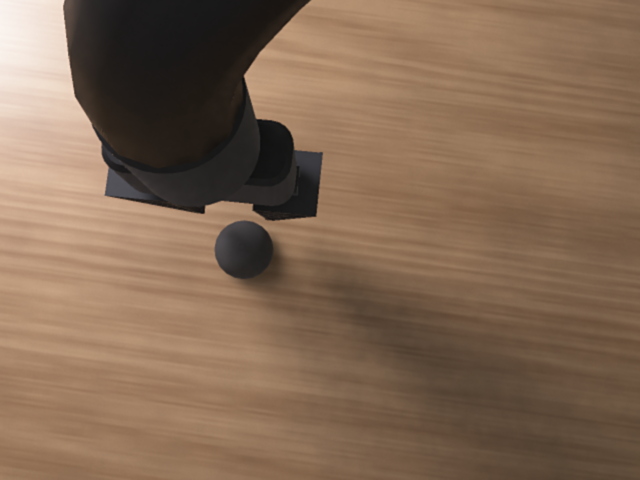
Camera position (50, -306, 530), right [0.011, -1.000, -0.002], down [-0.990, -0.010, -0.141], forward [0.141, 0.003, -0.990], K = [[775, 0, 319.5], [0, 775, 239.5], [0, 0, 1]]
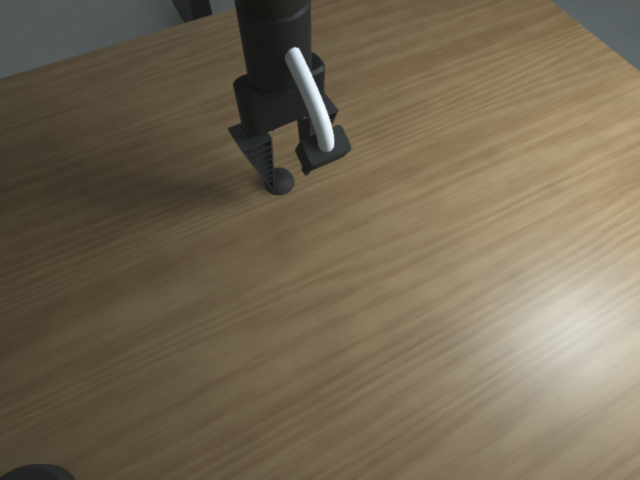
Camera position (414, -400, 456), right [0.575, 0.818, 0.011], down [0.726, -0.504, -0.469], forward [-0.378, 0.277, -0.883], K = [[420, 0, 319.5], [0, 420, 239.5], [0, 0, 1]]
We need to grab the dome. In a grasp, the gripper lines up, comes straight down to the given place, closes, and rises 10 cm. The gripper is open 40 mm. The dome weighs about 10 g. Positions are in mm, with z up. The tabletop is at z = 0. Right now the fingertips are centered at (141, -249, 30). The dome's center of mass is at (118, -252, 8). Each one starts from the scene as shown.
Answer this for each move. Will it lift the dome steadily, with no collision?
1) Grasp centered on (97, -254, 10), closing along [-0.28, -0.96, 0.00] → No
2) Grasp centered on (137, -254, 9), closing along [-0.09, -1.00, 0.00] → No
